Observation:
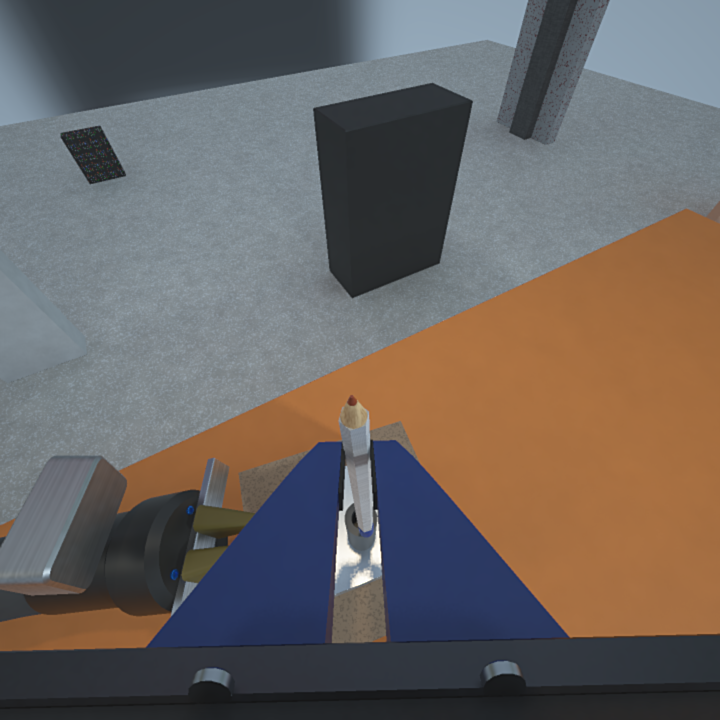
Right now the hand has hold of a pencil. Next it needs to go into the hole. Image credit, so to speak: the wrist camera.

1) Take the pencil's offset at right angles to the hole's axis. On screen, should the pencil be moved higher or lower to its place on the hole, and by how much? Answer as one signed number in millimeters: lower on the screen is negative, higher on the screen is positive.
+8.4 mm
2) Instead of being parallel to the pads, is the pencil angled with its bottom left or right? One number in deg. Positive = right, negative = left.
1.5
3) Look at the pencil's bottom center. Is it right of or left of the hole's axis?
Right
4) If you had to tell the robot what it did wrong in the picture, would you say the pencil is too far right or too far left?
I'd say it's too far right.
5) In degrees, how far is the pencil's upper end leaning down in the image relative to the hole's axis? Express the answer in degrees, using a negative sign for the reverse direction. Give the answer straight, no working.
0.2
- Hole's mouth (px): (360, 518)
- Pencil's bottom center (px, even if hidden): (366, 530)
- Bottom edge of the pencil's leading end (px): (366, 535)
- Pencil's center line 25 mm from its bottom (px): (365, 519)
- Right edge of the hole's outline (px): (370, 518)
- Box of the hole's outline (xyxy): [351, 508, 370, 528]
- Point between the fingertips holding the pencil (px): (357, 447)
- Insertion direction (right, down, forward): [0.01, 0.60, 0.80]
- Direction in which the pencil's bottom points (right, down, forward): [0.04, 0.60, 0.80]
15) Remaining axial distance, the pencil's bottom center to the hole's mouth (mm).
Hard to tell when looking along the axis: about 0 to 17 mm. A side view would help.
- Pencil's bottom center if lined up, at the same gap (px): (360, 513)
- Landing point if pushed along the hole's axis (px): (366, 534)
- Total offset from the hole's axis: 8.9 mm
